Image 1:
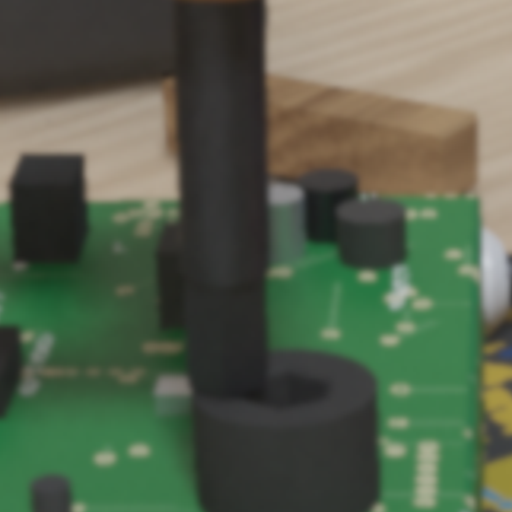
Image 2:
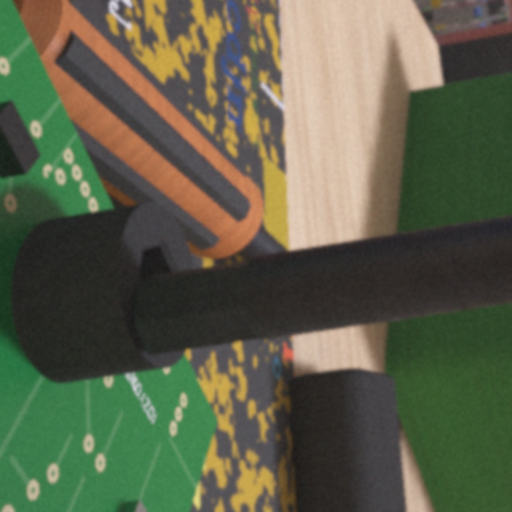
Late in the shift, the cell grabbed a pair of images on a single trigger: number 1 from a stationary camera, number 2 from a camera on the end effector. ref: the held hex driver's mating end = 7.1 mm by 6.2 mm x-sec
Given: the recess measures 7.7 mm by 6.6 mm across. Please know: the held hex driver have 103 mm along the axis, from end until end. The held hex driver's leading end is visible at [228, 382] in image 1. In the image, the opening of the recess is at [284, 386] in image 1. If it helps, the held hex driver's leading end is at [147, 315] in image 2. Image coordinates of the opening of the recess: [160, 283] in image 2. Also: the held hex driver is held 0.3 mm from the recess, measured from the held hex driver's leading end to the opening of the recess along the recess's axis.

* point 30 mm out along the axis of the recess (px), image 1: [267, 24]
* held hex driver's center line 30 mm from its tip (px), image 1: [219, 24]
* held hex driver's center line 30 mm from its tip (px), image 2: [490, 261]
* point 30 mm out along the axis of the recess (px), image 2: [486, 231]
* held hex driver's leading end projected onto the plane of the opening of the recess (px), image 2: [144, 315]
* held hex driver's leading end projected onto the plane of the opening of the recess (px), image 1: [228, 385]
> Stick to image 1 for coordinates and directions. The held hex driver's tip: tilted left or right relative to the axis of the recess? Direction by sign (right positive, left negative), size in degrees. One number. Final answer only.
-1
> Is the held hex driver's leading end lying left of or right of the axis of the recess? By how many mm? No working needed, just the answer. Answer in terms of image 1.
left, 4 mm
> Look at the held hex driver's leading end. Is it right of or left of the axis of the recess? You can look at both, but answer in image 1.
left
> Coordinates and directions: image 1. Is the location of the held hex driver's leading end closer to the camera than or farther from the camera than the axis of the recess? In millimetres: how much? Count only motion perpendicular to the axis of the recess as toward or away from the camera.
farther, 1 mm
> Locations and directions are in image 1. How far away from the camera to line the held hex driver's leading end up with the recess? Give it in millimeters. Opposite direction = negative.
-1
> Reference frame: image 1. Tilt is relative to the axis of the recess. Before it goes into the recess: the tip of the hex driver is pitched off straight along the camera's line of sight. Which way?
Away from the lens
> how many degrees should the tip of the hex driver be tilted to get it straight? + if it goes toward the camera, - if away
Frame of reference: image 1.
+2°
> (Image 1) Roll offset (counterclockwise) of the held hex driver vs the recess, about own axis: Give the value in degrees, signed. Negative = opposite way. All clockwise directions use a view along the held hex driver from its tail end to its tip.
0
